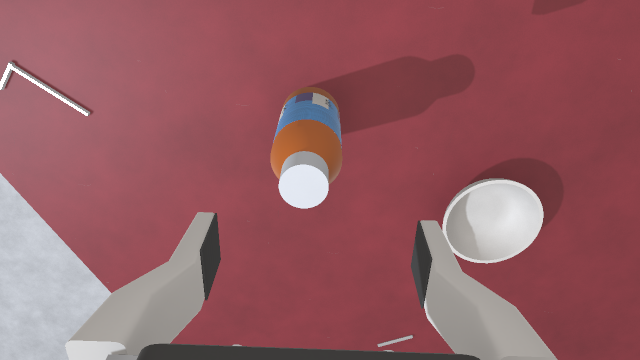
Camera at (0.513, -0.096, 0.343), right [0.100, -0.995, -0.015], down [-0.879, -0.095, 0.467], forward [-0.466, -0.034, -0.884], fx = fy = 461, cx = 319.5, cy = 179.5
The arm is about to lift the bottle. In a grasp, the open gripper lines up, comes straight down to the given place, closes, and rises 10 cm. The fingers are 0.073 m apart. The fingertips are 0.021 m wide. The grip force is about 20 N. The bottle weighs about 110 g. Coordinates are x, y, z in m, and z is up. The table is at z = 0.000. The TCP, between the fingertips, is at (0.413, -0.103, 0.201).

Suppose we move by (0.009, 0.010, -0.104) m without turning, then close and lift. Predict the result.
The fingers miss it, and close on air.

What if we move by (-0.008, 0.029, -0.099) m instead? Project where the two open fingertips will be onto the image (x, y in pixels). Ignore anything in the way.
(204, 142) and (332, 147)

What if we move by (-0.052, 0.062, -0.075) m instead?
(136, 225) and (266, 230)
